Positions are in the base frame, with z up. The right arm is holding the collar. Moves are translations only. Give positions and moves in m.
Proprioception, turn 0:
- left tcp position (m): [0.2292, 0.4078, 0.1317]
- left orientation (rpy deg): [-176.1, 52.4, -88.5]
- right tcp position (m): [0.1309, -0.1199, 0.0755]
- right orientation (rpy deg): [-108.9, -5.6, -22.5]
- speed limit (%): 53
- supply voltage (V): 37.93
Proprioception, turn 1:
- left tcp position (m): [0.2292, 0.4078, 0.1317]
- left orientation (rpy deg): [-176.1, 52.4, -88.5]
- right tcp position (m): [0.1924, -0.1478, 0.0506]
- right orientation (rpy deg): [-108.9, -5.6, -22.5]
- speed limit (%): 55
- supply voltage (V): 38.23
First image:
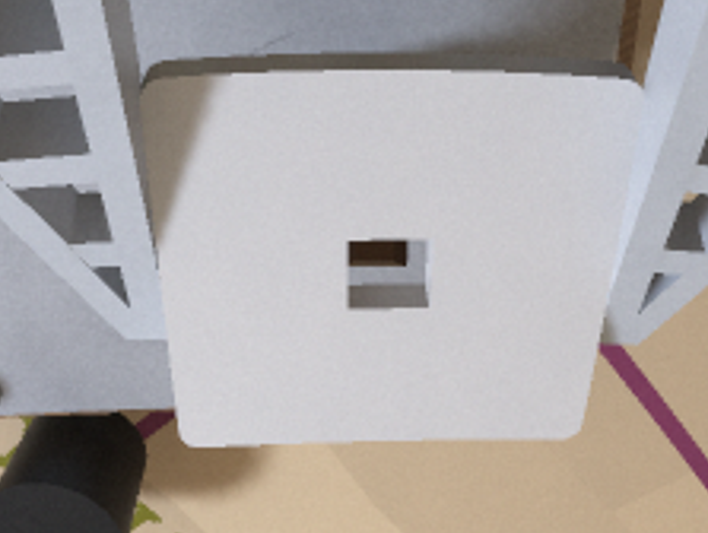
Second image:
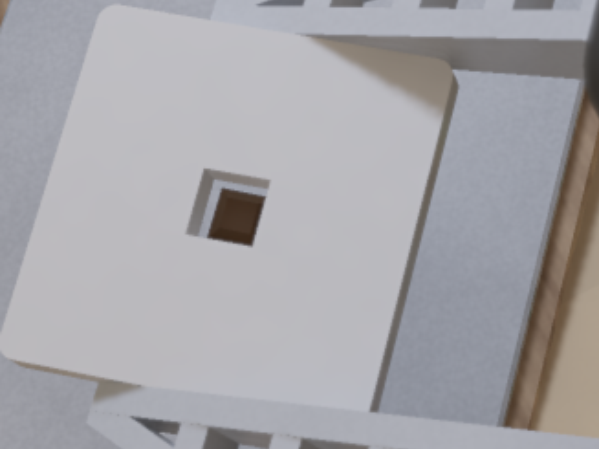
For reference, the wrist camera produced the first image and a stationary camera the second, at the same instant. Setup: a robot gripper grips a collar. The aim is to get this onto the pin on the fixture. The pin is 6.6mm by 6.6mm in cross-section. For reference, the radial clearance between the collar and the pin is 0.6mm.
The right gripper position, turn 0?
[0.1309, -0.1199, 0.0755]
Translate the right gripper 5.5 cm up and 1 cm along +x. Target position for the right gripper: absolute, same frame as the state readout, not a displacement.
[0.2024, -0.1478, 0.1056]
